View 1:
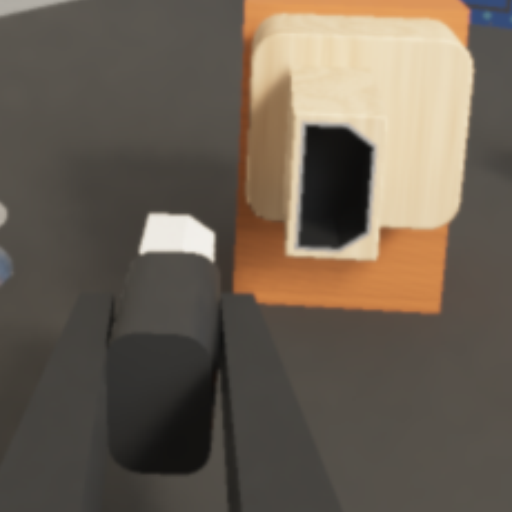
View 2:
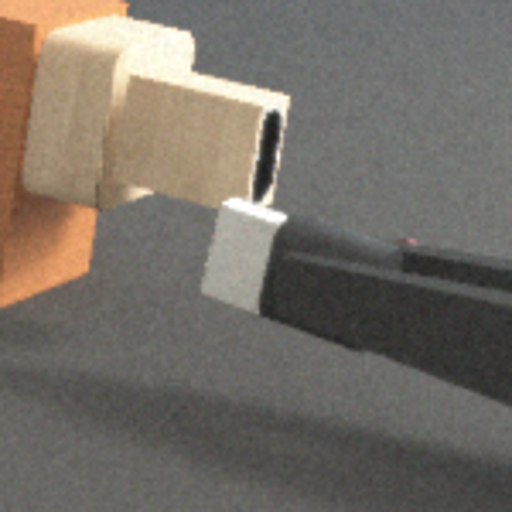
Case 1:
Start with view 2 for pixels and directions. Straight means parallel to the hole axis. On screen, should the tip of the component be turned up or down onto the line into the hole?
down
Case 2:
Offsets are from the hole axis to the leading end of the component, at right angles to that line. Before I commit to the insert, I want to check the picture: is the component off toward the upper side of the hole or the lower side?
It's off toward the lower side in the picture.
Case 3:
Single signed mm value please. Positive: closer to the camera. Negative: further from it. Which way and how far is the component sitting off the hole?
22.2
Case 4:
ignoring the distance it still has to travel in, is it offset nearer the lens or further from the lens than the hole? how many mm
nearer the lens, 22.2 mm
